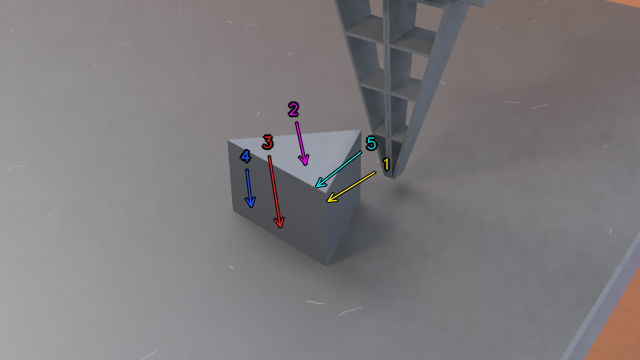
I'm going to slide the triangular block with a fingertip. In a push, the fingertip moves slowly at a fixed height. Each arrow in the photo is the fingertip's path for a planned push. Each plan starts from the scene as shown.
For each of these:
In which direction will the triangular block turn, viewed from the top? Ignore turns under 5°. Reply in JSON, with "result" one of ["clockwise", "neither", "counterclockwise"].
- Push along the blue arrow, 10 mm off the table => {"result": "counterclockwise"}
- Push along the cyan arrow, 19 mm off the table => {"result": "clockwise"}
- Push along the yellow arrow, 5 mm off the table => {"result": "clockwise"}
